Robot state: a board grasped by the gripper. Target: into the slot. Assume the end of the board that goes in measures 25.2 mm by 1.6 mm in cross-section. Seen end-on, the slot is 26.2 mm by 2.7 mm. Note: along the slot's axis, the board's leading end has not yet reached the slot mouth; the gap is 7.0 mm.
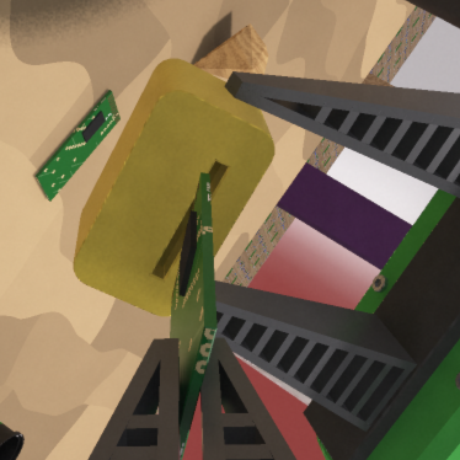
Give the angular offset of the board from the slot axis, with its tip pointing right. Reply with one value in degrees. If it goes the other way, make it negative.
3
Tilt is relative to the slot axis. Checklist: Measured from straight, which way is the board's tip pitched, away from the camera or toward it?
The tip is pitched 2° away from the camera.
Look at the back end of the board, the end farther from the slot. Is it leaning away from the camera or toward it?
Toward it
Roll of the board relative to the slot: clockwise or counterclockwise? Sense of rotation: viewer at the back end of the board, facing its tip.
Counterclockwise
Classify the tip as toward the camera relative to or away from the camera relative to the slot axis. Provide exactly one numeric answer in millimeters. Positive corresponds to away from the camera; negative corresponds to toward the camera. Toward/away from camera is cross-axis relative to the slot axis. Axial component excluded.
-0.4
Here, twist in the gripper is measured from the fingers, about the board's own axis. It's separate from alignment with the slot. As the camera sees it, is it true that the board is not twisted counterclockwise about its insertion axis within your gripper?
Yes
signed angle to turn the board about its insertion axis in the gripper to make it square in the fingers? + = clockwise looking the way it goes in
-13°
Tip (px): x=190, y=236
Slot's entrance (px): x=188, y=222
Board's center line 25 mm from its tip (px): x=189, y=299
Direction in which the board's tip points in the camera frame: [0.01, -0.45, 0.89]
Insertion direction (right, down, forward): [-0.04, -0.47, 0.88]
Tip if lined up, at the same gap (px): x=190, y=238
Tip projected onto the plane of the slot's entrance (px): x=188, y=221
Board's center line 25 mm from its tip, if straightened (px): x=197, y=303
